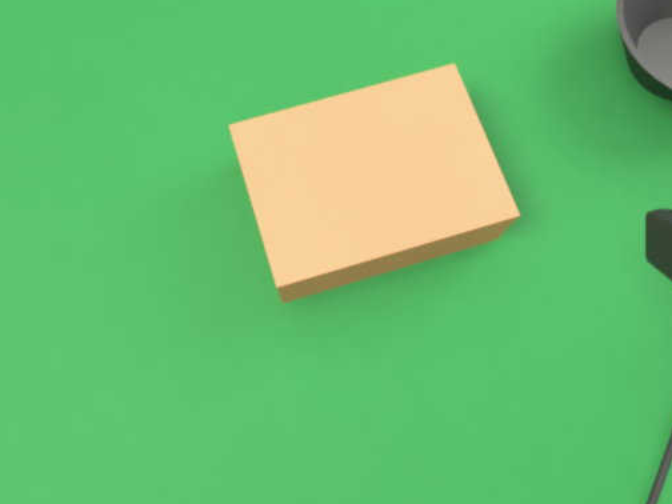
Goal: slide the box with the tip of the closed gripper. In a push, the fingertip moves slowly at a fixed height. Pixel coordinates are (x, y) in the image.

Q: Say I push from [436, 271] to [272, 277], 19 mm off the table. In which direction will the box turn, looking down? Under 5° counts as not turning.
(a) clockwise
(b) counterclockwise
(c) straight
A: a
